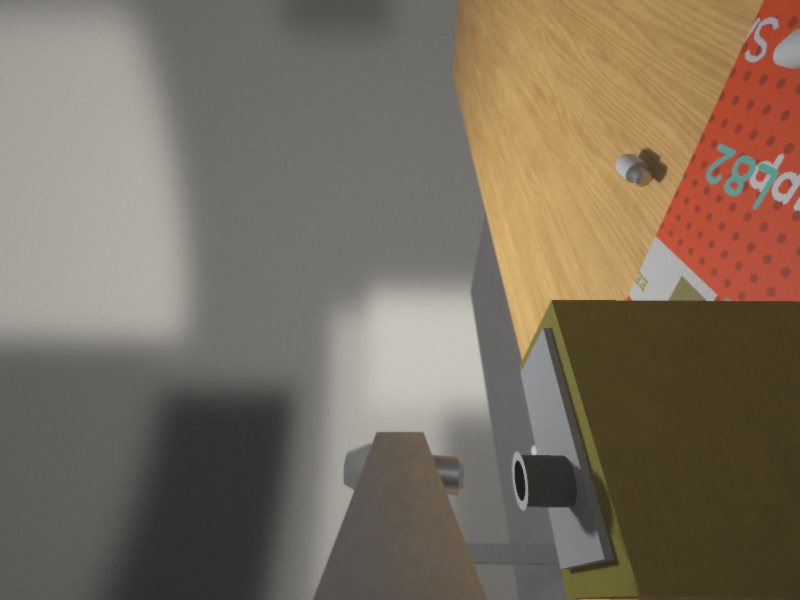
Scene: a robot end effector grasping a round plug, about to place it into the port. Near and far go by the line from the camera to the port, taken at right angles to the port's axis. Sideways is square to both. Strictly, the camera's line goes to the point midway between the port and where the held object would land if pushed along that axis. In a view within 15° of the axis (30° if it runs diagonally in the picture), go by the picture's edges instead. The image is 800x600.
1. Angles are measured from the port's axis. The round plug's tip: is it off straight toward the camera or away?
Toward, by 4°.

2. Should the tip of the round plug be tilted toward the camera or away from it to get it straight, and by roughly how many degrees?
Away from the camera, 4°

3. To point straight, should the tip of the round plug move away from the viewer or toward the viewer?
away

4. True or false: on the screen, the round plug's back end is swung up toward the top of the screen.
True

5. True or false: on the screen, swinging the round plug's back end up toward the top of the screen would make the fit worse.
True

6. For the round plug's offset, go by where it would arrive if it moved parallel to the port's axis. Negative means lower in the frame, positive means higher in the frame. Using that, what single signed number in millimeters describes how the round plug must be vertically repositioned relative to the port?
-1 mm

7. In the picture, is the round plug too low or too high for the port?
It's too high in the picture.

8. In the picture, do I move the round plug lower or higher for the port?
Move it lower in the picture.
